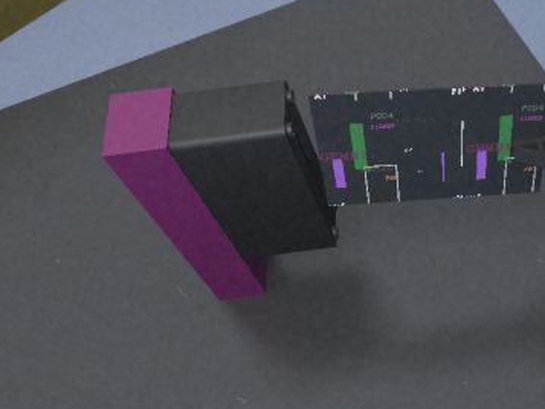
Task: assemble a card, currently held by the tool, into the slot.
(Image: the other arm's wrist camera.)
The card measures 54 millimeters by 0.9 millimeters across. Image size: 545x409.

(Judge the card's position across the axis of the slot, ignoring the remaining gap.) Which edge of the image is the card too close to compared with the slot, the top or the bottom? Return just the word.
top
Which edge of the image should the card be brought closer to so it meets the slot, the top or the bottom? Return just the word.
bottom
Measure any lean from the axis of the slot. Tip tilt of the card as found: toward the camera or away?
As found, the tip is tilted 5° toward the camera.
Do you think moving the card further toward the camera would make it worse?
Yes
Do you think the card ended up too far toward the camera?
Yes
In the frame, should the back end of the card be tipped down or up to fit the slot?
up
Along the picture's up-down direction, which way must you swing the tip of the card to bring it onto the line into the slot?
Downward
